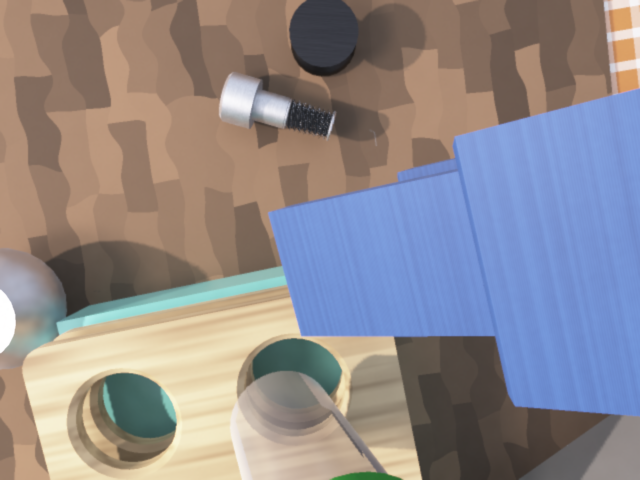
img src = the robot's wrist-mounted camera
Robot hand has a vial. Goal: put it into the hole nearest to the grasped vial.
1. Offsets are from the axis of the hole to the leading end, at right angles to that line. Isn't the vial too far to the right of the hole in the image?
No
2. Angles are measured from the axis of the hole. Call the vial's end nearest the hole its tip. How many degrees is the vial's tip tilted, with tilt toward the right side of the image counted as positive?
-15°
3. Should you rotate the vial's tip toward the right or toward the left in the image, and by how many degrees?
Toward the right, 15°
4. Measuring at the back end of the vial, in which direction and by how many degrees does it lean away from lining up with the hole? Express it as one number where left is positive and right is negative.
-15°
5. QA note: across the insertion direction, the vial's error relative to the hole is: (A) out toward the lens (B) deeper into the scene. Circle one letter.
B
